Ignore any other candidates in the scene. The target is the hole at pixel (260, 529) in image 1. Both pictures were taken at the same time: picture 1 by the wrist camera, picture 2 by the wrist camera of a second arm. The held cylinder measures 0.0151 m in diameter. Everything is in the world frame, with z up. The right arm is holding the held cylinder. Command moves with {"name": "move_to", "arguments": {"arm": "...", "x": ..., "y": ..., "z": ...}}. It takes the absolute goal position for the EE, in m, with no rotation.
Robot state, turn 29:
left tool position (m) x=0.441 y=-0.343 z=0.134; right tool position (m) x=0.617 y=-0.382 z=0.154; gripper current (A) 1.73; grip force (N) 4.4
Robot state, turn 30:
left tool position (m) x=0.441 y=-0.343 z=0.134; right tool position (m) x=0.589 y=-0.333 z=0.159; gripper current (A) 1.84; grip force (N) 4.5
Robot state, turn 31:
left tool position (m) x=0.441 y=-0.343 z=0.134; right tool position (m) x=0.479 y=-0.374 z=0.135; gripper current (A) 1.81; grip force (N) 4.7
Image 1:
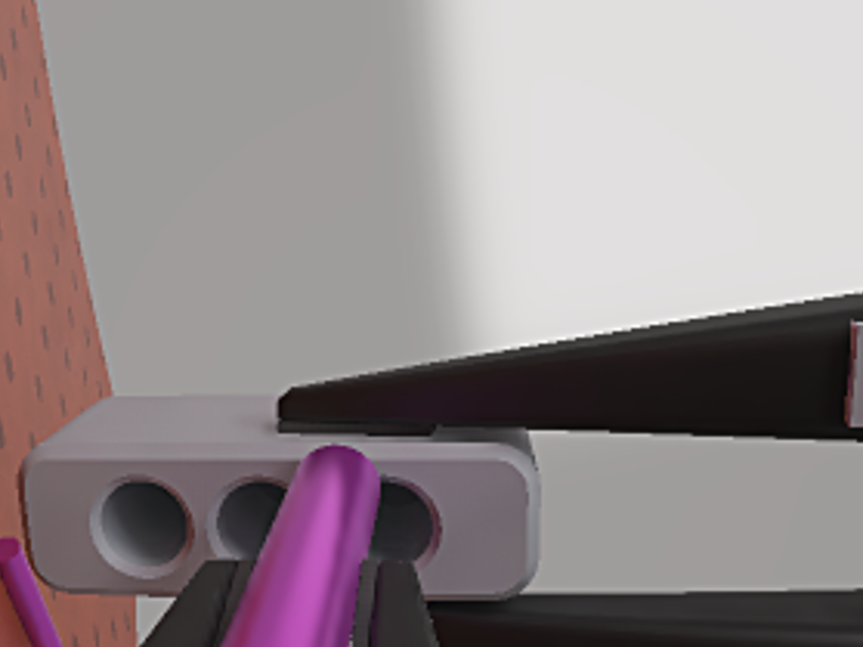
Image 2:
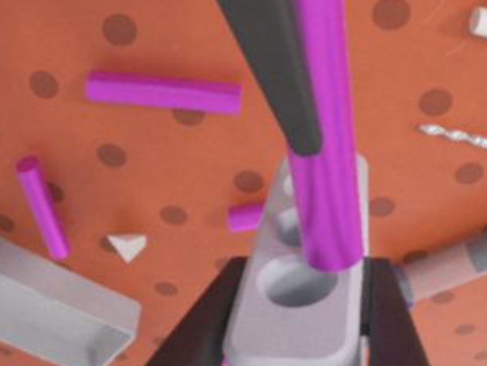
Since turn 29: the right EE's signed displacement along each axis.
x=-0.138 y=0.008 z=-0.019

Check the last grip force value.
4.7 N
